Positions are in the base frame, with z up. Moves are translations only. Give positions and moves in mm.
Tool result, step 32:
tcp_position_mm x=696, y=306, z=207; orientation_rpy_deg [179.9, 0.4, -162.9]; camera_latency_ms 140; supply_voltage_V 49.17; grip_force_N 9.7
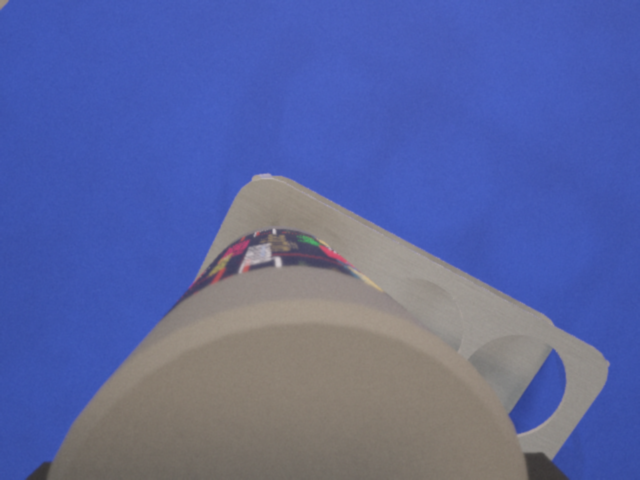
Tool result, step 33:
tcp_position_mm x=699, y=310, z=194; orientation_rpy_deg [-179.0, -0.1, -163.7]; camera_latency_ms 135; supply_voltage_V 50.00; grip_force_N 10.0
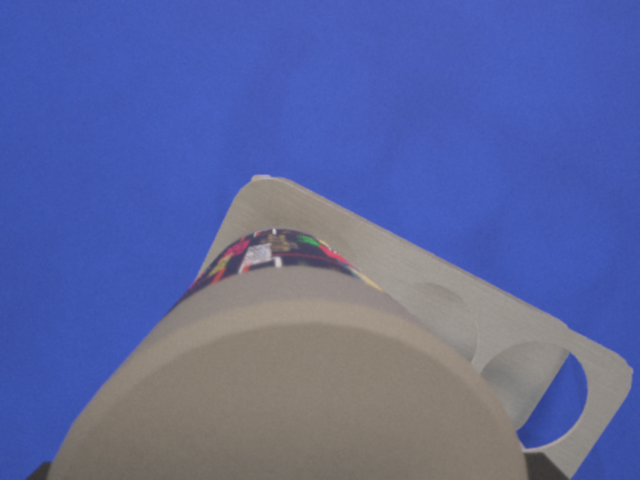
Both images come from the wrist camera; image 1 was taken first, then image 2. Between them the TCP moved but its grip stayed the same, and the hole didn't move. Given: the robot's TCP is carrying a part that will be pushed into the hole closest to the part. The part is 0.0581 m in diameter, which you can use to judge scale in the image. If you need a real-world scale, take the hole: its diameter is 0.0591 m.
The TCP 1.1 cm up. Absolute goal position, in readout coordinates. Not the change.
x=699, y=310, z=205
